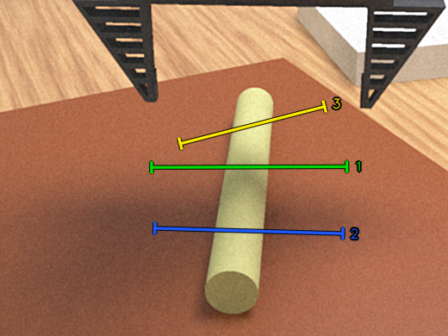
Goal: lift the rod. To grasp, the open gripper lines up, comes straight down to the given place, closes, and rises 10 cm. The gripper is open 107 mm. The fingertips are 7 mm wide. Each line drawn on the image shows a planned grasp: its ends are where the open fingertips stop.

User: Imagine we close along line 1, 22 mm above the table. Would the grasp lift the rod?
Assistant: No.
